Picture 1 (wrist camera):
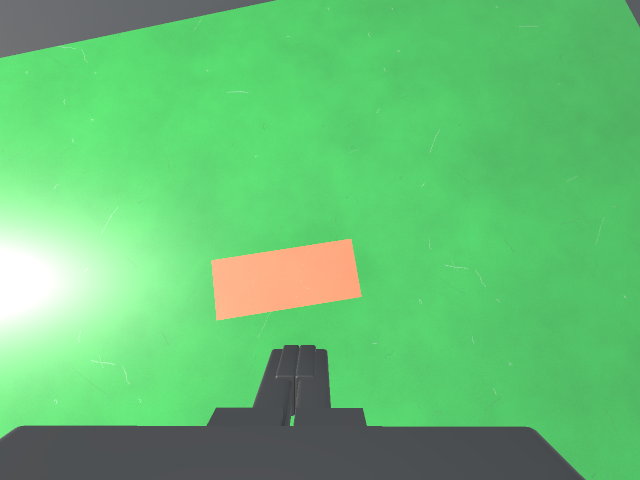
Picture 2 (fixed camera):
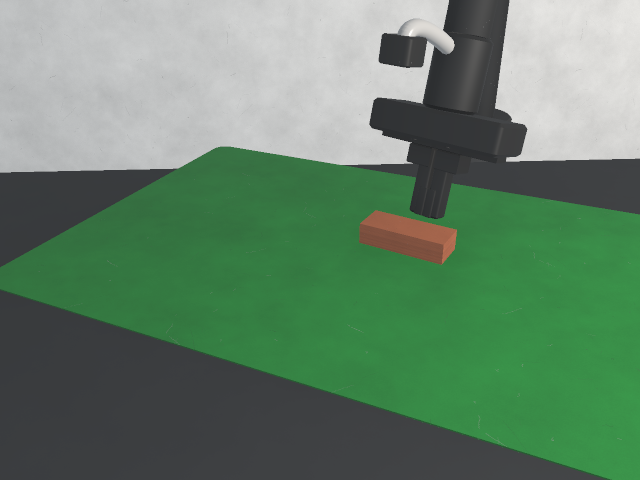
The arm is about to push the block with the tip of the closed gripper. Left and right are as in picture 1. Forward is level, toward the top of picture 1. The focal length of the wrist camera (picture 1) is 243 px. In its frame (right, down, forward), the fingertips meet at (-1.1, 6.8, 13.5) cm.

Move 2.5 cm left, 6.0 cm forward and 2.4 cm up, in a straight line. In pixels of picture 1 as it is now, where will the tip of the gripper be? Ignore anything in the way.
(246, 248)

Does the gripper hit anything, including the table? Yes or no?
No

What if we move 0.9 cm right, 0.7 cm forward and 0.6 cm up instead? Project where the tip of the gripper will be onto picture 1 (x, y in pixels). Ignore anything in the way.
(315, 350)

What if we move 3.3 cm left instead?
(239, 361)

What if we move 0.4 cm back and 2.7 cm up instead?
(294, 393)

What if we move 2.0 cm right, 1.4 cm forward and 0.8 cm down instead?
(335, 332)
